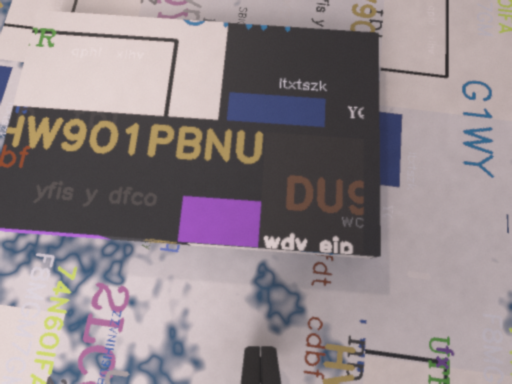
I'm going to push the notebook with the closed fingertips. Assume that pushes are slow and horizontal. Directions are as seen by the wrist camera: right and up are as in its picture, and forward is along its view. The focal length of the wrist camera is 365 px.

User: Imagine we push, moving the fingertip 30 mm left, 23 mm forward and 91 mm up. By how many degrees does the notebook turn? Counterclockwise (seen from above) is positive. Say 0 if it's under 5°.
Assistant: 0

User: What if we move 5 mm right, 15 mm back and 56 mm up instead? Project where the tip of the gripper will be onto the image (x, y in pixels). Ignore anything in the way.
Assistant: (279, 181)
